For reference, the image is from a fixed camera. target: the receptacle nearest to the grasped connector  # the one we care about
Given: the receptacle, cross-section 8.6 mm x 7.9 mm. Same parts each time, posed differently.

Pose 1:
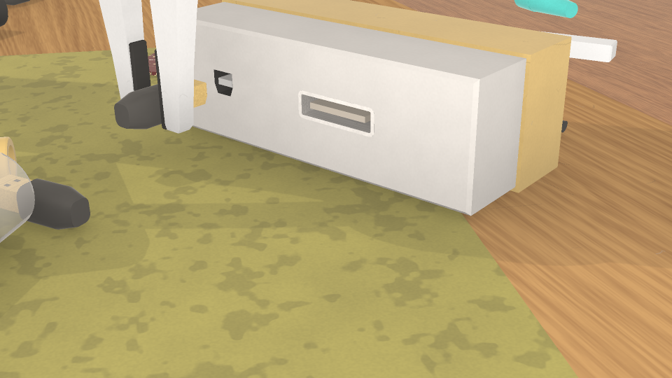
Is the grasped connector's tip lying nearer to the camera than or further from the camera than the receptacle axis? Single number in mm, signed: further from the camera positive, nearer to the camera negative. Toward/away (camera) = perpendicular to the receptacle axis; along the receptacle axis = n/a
0.0

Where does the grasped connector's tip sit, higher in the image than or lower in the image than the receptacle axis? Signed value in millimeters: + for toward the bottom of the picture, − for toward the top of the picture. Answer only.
0.0

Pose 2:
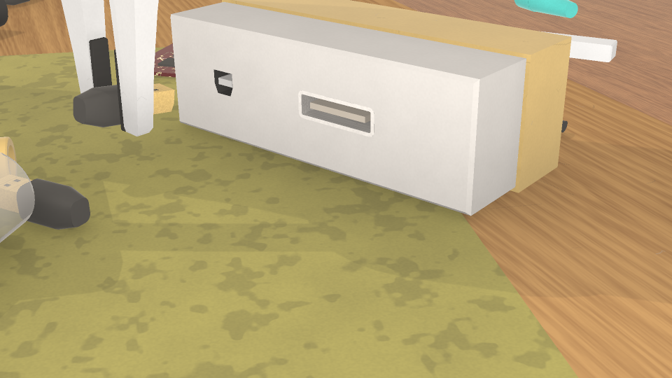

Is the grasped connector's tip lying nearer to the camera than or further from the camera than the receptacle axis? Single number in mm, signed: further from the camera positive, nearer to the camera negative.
1.1

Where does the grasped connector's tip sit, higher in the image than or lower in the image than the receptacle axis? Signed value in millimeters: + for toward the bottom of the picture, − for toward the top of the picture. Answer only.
-1.1

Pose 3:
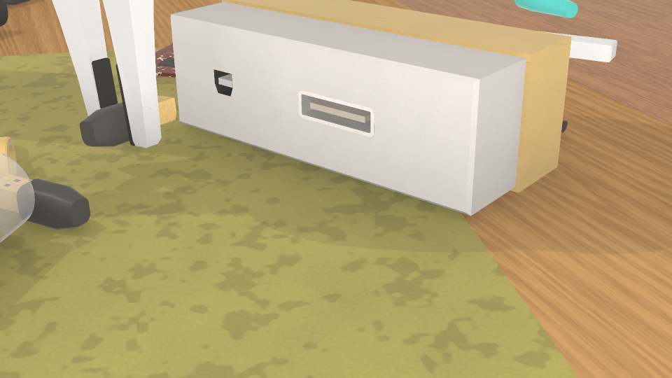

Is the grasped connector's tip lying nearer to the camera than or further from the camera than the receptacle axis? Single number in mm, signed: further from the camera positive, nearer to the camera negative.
4.4

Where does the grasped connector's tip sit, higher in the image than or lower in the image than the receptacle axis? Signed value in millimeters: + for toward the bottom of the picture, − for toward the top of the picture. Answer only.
1.9

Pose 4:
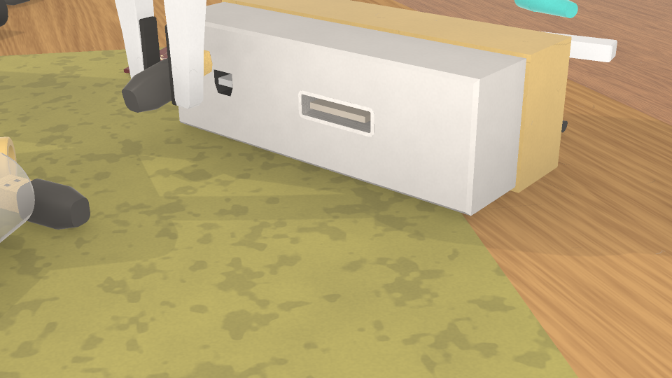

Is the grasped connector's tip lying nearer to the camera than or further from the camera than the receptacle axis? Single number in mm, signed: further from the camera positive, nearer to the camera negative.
-2.4

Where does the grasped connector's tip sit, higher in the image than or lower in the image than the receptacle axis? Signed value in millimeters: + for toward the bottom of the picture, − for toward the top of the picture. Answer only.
-9.2

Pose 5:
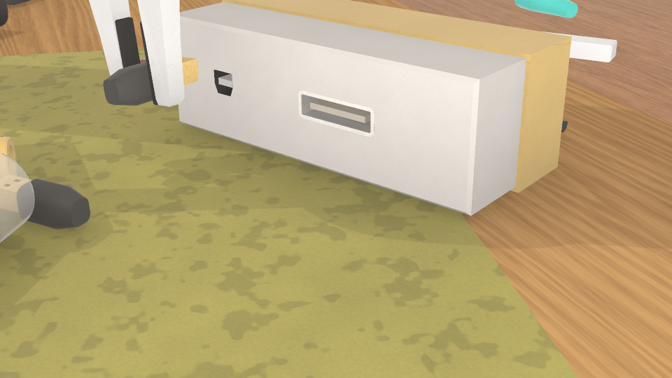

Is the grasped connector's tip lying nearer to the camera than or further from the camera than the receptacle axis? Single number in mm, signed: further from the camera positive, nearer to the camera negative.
-2.1

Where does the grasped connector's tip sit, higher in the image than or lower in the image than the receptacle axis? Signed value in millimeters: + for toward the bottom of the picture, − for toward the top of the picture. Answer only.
-7.4

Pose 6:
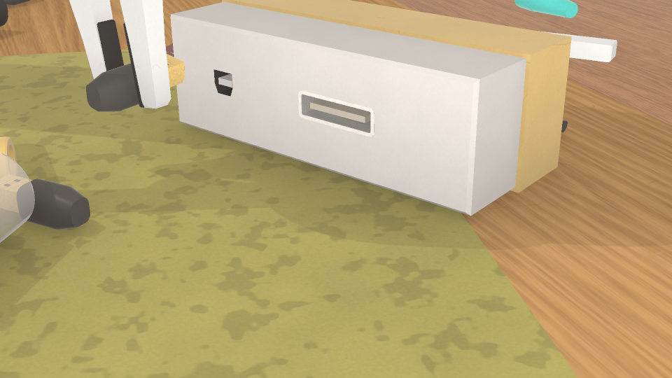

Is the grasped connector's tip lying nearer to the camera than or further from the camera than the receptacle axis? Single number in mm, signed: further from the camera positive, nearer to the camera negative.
-3.4

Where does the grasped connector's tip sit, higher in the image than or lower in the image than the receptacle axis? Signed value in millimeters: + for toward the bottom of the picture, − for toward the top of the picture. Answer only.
-8.6

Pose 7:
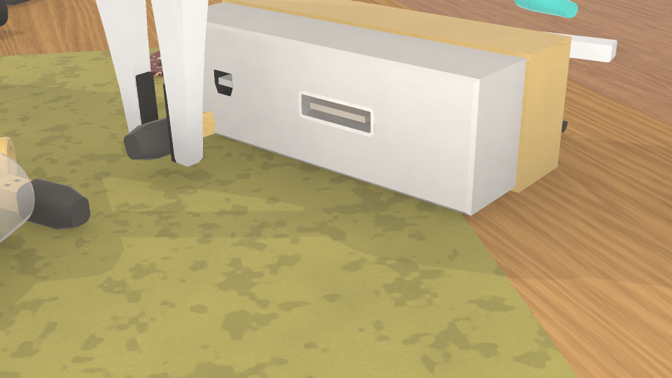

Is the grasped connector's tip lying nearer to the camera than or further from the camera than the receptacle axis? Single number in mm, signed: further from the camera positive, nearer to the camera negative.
-0.1

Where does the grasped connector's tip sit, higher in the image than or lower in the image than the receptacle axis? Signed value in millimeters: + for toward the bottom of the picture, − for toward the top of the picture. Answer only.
10.4

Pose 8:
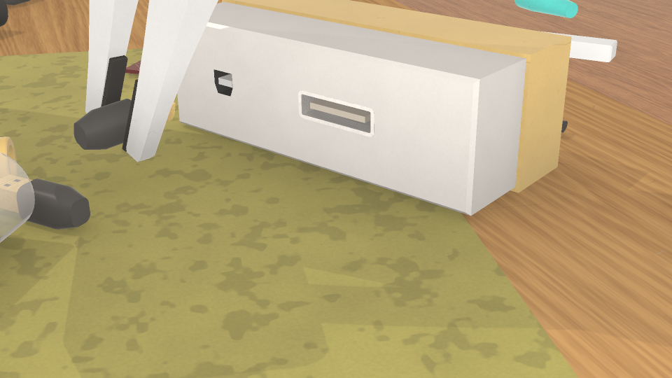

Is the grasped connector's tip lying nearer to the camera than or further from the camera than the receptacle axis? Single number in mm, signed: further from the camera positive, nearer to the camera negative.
0.5

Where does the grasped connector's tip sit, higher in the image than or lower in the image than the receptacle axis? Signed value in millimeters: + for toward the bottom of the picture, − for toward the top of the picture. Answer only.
1.3
